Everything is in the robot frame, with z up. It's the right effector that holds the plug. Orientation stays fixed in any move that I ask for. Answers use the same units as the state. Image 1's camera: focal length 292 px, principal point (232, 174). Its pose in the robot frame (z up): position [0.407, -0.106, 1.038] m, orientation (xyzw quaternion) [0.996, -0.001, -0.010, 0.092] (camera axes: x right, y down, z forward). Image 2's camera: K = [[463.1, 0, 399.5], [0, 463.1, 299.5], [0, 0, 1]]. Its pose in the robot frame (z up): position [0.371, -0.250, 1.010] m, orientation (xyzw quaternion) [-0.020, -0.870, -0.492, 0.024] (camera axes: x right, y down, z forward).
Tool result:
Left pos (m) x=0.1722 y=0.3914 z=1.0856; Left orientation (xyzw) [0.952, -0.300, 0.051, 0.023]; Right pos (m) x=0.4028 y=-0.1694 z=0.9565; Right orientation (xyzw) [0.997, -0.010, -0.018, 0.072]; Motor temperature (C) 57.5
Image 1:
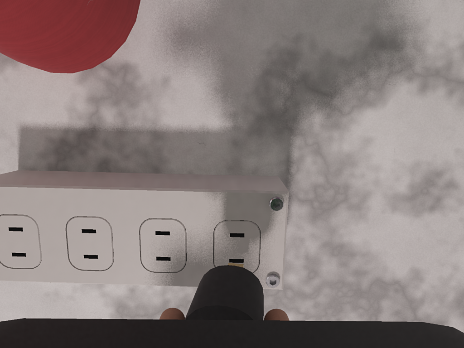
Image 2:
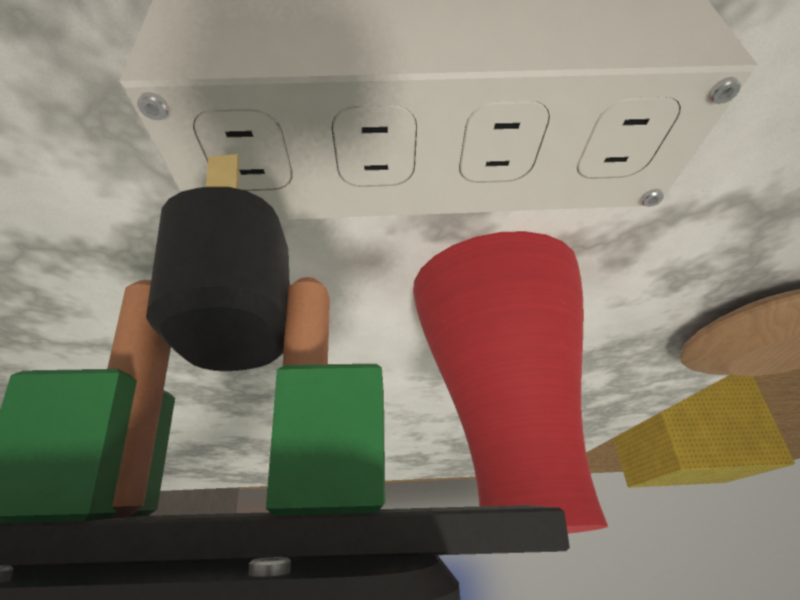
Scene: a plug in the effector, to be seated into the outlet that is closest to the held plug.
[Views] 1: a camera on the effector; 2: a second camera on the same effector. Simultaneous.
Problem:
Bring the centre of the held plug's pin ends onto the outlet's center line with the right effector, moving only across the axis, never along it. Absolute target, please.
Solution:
x=0.4032 y=-0.1629 z=0.9565
